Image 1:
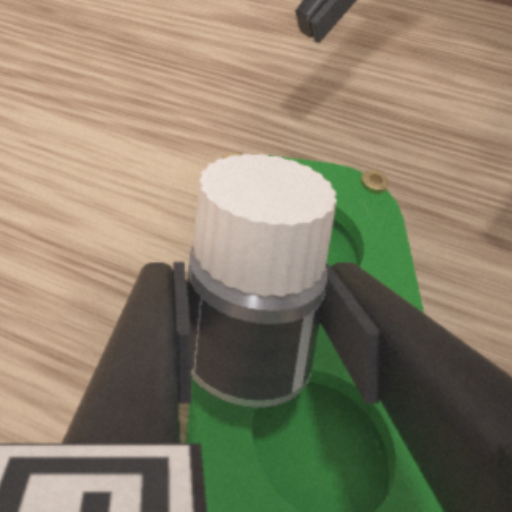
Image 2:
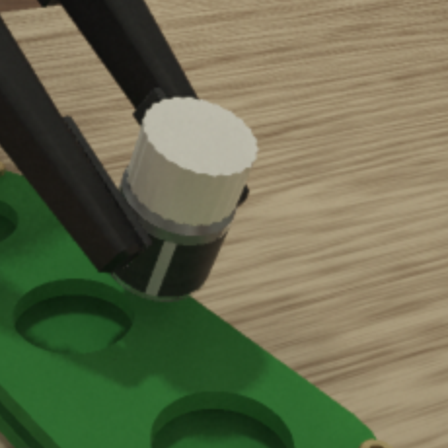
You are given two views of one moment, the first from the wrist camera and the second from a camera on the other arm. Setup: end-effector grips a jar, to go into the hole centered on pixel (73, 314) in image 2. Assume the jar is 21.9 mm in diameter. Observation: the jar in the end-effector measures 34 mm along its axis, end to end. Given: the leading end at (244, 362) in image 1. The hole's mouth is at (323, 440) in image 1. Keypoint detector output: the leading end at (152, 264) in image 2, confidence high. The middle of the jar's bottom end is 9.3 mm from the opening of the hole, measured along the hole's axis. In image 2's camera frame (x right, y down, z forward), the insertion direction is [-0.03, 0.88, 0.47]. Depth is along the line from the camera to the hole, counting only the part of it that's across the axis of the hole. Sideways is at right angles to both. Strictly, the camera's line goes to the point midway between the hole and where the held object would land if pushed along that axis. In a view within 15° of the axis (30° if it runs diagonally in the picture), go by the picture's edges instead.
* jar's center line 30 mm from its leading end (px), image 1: (264, 209)
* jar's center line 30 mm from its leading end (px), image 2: (194, 152)
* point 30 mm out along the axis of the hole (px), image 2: (73, 182)
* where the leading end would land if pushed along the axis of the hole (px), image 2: (150, 302)
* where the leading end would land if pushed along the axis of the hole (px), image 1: (238, 390)

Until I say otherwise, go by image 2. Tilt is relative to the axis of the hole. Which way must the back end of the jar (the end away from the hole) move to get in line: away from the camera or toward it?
Away from the camera

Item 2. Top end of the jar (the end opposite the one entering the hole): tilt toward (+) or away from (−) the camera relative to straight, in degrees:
13°

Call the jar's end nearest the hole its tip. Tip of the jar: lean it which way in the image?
Right

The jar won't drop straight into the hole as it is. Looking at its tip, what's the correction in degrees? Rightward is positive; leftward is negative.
+12°

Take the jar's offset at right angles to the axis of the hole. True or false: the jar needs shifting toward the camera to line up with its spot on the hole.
True

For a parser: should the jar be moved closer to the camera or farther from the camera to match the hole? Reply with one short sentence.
It should be moved closer to the camera.

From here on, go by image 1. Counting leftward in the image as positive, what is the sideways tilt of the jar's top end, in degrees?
7°

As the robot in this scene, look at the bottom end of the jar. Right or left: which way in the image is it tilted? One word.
right
